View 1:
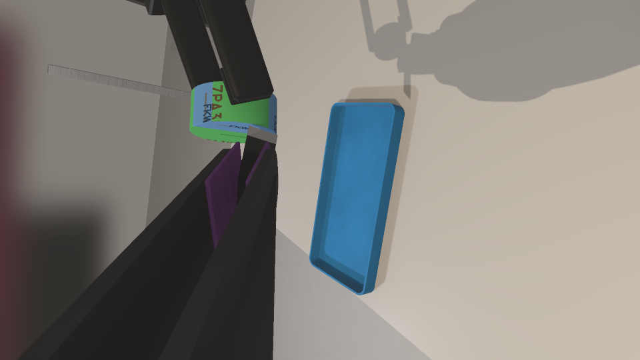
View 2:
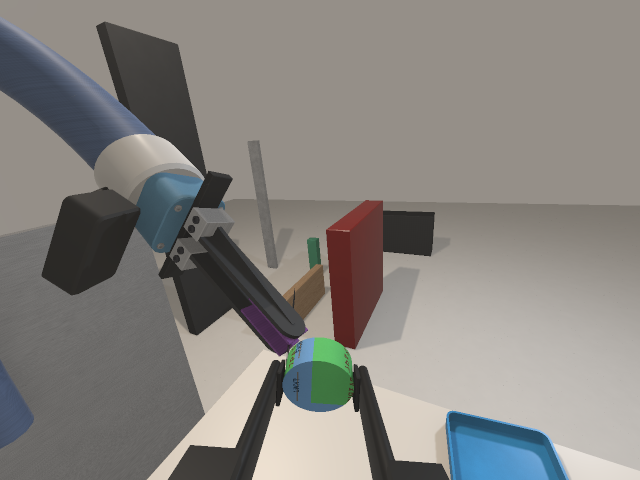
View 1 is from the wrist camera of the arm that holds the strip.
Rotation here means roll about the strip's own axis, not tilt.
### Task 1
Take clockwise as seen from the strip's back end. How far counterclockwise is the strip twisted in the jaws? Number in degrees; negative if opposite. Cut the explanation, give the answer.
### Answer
-30

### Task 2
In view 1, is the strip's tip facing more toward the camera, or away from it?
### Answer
Away

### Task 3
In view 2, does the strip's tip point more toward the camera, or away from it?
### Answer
Toward
